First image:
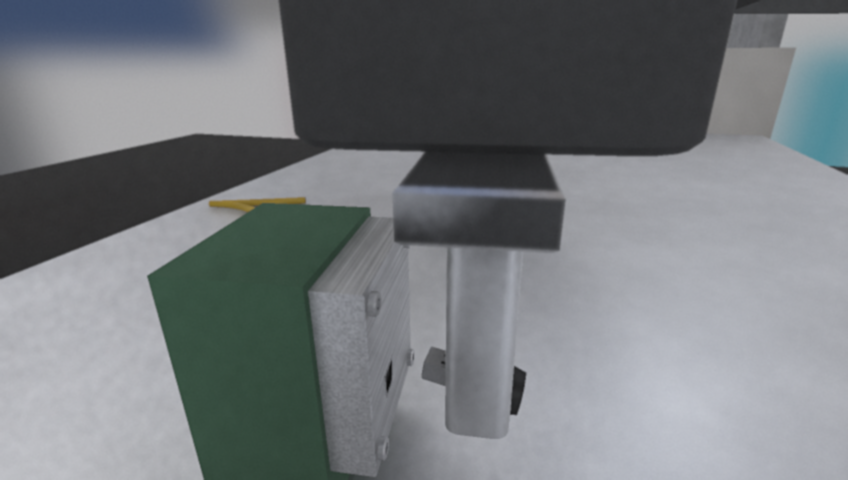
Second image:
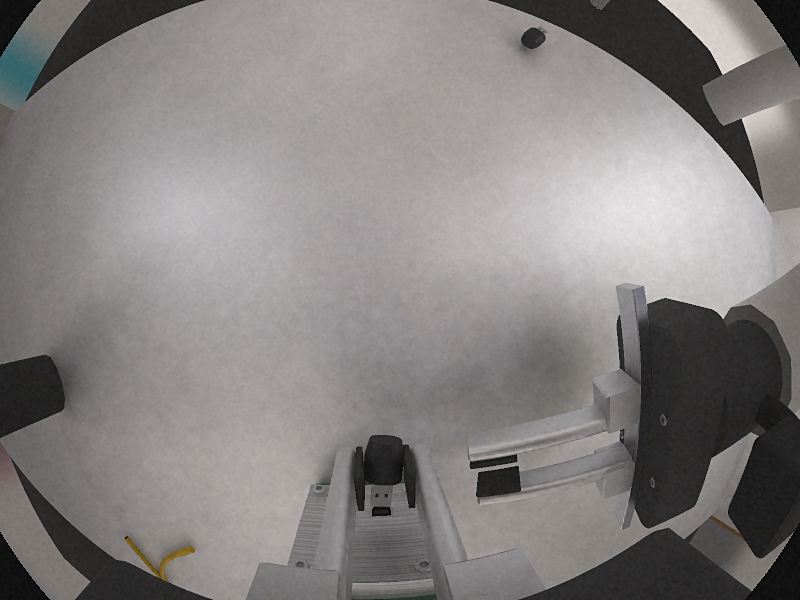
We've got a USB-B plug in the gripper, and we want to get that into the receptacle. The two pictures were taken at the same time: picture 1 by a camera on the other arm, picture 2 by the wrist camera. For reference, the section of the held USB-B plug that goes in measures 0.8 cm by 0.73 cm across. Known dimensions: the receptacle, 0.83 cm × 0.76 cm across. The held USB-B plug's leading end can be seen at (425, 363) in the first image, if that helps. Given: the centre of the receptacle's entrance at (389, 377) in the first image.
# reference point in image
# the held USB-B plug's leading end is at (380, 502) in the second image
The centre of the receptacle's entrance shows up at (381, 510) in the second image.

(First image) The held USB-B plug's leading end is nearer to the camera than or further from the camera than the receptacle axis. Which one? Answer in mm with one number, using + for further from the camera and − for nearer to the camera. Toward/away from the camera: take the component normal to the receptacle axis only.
-4.3

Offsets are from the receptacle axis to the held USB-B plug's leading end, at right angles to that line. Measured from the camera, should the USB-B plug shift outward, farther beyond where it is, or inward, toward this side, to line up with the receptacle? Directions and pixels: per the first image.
Outward

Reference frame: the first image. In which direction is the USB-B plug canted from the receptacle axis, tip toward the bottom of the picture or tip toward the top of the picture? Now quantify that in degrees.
Up, 12°

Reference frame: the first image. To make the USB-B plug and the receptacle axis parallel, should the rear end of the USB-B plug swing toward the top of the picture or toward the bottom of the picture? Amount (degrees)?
Up, 12°

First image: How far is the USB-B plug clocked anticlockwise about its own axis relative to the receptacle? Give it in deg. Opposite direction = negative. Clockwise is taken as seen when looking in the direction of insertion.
0
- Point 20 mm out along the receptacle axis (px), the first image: (453, 384)
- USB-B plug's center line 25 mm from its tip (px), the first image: (507, 389)
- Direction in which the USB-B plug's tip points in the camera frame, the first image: [-0.95, -0.24, 0.21]
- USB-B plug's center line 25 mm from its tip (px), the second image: (385, 449)
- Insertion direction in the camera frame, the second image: [0.03, 1.00, 0.02]
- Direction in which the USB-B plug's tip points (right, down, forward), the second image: [-0.09, 0.99, -0.14]
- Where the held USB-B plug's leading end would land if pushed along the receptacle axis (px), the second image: (381, 520)
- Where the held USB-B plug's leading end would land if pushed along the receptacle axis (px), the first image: (388, 359)

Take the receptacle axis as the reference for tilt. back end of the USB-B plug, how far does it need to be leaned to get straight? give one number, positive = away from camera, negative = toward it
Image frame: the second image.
-9°

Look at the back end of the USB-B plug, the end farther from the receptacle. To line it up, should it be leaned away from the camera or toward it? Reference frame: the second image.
Toward it
